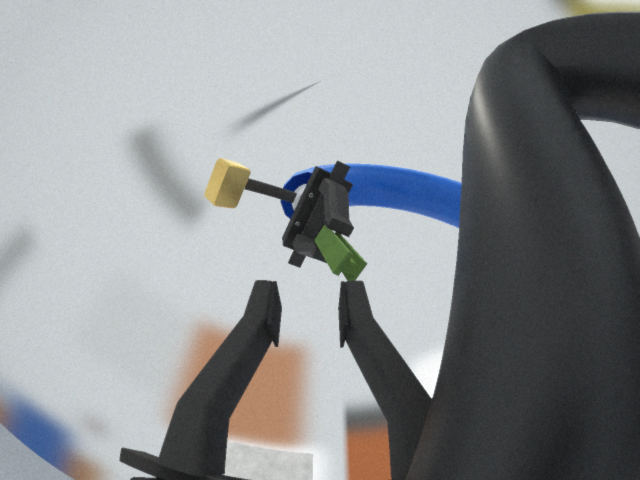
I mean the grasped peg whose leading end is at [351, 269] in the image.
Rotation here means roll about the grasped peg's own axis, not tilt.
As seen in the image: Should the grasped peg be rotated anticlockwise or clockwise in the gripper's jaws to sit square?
anticlockwise

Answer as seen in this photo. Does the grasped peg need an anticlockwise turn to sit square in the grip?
yes
